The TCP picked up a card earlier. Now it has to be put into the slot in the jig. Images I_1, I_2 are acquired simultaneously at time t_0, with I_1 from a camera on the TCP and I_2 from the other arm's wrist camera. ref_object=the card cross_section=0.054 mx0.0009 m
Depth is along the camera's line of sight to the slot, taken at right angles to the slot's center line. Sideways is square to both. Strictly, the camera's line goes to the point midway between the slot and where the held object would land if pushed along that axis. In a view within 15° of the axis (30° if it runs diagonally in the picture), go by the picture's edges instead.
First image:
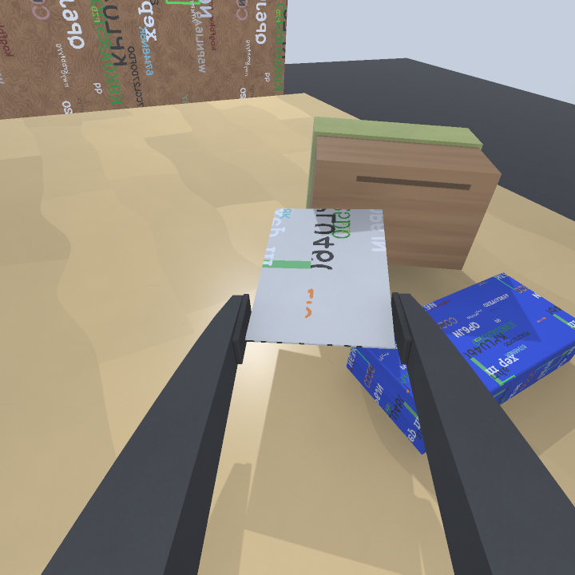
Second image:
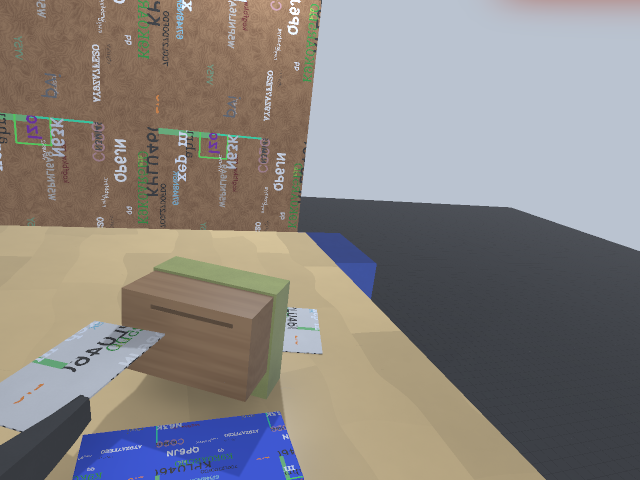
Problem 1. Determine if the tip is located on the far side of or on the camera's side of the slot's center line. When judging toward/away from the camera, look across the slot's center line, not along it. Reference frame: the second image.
far side
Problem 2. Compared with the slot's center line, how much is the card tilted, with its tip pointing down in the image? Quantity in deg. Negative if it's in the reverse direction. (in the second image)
-3
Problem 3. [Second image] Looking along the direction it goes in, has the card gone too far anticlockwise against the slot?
Yes
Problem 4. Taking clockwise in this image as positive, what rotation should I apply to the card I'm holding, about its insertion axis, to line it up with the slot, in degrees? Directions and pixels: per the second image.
+6°
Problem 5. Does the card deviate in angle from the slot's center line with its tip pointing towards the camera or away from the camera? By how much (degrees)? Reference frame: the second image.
6° towards
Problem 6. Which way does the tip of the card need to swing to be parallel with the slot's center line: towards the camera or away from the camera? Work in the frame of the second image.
away
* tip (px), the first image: (328, 209)
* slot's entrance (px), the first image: (413, 183)
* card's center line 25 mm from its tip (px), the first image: (326, 239)
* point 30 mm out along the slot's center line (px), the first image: (426, 212)
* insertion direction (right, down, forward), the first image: [0.06, -0.63, 0.77]
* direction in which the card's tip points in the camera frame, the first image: [0.11, -0.71, 0.70]
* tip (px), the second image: (129, 327)
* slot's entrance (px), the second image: (190, 316)
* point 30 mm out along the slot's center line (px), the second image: (160, 339)
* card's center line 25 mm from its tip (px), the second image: (99, 349)
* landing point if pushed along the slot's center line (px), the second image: (132, 325)
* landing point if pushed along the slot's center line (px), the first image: (328, 206)
